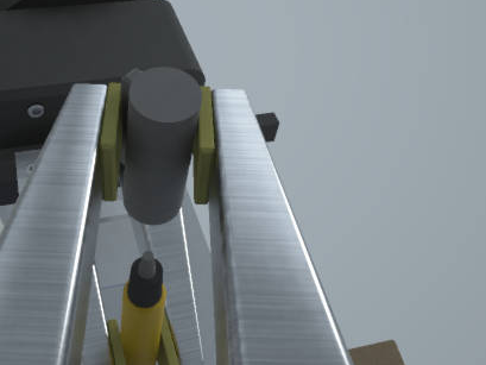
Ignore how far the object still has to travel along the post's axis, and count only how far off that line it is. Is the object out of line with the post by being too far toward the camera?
No
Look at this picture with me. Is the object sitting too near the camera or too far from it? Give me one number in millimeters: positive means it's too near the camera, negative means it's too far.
-4 mm
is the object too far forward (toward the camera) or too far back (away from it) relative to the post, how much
too far back, 4 mm
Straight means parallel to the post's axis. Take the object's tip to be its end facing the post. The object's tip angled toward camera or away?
away
